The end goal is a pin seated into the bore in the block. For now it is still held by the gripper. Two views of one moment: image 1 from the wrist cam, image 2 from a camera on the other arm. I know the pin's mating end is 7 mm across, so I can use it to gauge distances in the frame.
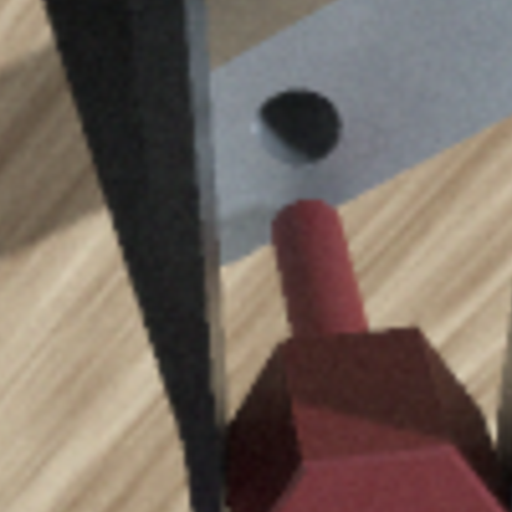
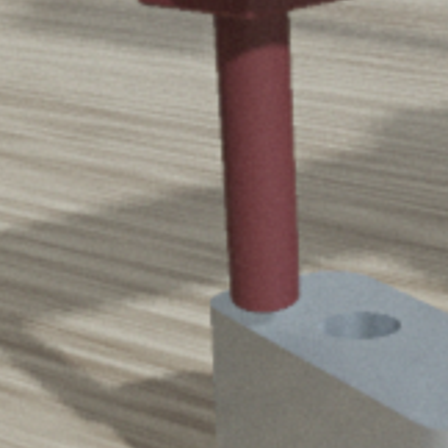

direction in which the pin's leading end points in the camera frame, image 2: [0.03, 0.87, 0.50]

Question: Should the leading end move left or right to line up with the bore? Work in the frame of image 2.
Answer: right

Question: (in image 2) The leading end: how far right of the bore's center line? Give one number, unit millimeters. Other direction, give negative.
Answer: -9.4

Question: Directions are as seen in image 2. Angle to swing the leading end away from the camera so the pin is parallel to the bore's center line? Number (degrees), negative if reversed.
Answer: -7
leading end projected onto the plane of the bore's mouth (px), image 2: (266, 329)
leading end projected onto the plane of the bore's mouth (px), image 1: (306, 211)
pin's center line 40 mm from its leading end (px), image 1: (365, 489)
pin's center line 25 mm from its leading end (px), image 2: (253, 53)
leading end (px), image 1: (306, 228)
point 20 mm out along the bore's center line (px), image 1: (297, 237)
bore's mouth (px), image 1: (298, 127)
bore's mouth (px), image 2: (359, 325)
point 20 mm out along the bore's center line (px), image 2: (357, 128)
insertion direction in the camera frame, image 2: [0.02, 0.92, 0.39]
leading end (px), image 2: (265, 299)

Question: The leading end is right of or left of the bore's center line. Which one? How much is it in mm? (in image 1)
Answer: right, 0.8 mm
